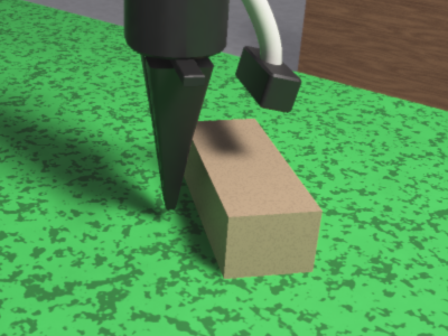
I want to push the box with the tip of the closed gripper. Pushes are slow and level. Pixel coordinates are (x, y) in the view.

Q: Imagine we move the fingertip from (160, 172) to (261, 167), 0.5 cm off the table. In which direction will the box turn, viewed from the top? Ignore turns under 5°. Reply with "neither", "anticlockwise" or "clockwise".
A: clockwise

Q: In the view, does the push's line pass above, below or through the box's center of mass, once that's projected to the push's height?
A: Above it

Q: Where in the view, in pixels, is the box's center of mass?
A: (241, 188)
